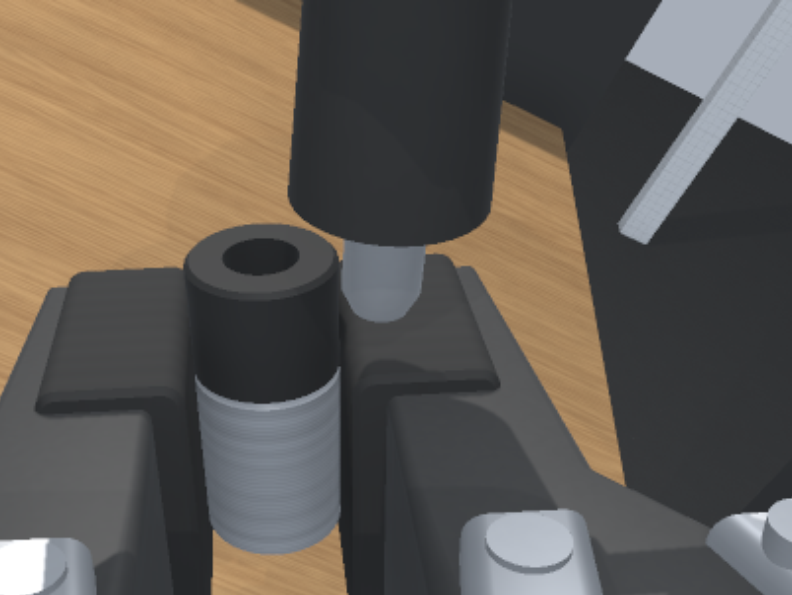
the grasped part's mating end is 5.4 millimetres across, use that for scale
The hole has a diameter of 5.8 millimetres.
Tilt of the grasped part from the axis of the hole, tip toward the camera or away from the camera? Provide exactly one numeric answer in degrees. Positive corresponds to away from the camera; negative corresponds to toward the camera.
2
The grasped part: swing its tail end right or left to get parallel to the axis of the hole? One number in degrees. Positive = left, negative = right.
3
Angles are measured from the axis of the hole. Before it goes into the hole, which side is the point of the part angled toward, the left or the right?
It's angled toward the left.
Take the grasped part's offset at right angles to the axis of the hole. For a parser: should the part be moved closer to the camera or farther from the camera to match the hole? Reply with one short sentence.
It should be moved farther from the camera.
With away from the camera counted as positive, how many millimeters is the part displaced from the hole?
-8 mm
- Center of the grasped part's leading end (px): (379, 306)
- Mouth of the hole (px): (260, 256)
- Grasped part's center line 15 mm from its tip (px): (398, 94)
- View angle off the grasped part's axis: 57°
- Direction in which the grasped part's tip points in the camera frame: [-0.03, 0.75, 0.66]
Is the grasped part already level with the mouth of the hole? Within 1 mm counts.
Yes
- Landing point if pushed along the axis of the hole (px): (379, 310)
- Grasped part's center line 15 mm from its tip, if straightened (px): (383, 90)
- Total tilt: 4°
